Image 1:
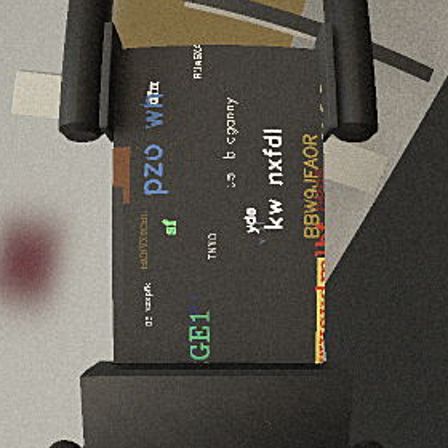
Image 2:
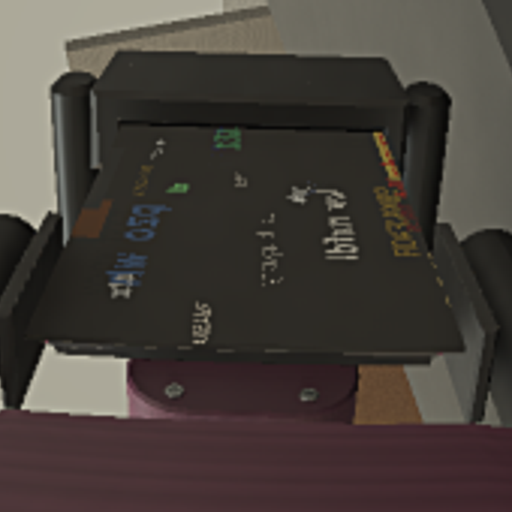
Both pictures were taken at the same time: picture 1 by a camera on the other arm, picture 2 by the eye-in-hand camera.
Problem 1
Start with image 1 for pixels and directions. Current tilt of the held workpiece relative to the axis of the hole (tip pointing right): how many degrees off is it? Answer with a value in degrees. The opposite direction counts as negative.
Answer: 0
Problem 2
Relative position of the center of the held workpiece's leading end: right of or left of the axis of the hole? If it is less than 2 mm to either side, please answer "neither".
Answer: neither
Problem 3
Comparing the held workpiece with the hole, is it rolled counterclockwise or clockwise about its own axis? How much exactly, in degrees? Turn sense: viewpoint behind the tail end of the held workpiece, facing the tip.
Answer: 0 deg
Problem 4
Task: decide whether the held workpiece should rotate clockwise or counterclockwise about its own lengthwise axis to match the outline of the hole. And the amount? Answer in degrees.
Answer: 0 deg
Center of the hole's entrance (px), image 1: (218, 363)
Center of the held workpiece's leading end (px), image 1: (218, 363)
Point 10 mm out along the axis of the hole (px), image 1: (218, 324)
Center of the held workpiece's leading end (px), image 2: (251, 130)
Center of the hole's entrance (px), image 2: (251, 130)
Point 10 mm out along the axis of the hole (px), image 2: (251, 146)
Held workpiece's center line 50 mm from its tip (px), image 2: (248, 228)
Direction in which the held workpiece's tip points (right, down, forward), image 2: [0.00, -0.29, 0.96]
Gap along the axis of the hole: 0.2 mm
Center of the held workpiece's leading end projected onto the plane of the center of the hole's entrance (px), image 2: (251, 130)
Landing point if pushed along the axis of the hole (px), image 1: (218, 363)
